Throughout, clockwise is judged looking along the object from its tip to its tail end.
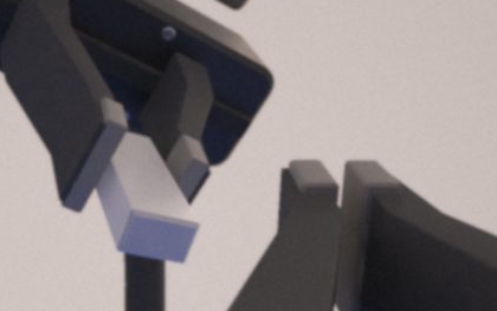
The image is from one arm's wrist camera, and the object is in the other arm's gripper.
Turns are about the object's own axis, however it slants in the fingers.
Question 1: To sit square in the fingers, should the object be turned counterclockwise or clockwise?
clockwise
